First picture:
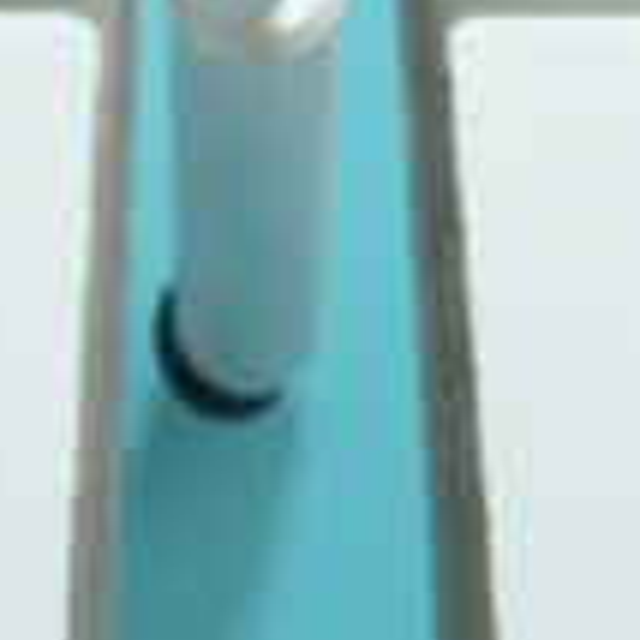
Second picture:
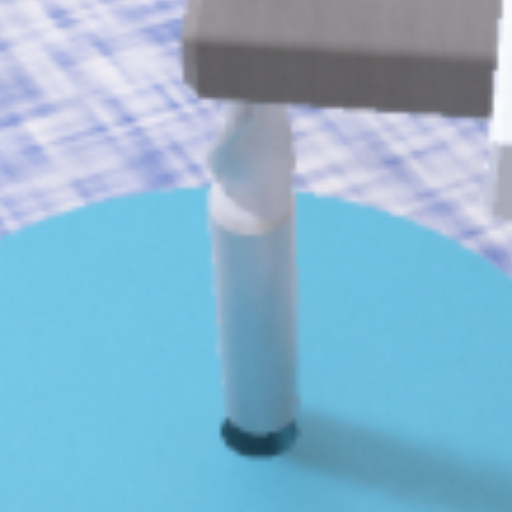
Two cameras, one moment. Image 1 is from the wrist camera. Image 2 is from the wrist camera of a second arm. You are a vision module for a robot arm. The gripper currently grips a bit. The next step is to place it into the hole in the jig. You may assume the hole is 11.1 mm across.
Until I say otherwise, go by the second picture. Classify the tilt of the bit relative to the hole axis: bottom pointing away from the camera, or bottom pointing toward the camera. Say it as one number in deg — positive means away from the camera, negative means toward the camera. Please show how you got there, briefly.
If it were straight, the bit would be seen about 47° from end-on
It's seen about 33° from end-on
Its back end leans 47 - 33 = 14° toward the camera, so its bottom points away from the camera
Answer: 14
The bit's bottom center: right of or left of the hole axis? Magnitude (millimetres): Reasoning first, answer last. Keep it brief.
Bottom at [261, 405], hole at [259, 431]
Gap along the axis ≈ 4.4 mm
Pushed straight in, it lands at [261, 428]
Its miss has a component of 1.9 px right
Scale that way ≈ 6.98 px/mm
Offset = 1.9 / 6.98 = 0.3 mm
Answer: right, 0.3 mm
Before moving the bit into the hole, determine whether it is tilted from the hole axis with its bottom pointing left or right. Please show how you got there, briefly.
Bottom at [261, 405]
50 mm back along its center line: [251, 184]
If it were straight, that would be at [265, 111]
The difference has a component of 13.2 px left
At about 8.11 px/mm, that's 13.2 / 8.11 = 1.6 mm
Its back end leans asin(1.6 / 50) = 2° that way, so its bottom points right
Answer: right
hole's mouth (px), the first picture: [225, 337]
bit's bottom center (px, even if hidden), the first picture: [250, 317]
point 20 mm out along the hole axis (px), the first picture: [301, 217]
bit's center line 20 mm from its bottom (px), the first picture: [252, 187]
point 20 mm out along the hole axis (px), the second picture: [260, 324]
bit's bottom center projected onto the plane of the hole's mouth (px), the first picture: [234, 341]
